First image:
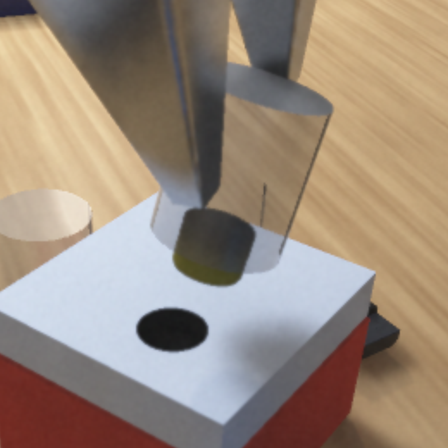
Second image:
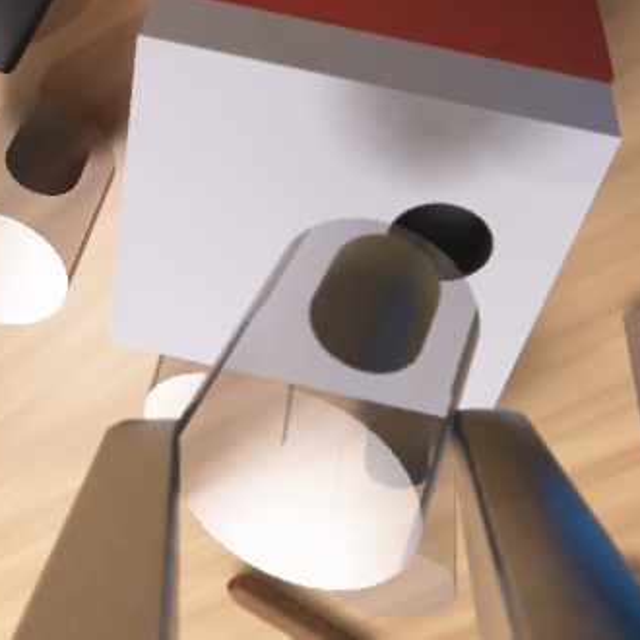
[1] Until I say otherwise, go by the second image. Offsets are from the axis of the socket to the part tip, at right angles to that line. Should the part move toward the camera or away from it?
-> away
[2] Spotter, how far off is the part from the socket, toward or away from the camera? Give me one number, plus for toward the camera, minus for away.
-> +3.7 mm
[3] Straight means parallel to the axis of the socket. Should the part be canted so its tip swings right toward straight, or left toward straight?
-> Left
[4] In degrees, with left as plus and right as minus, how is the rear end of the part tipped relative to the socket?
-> +12°
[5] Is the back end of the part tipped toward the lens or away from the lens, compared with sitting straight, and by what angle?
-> Toward the lens, 9°
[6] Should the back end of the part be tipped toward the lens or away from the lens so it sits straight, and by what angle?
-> Away from the lens, 9°
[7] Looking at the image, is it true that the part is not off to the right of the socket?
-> Yes
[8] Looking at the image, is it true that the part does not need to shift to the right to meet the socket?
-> No
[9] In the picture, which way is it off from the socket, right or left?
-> left
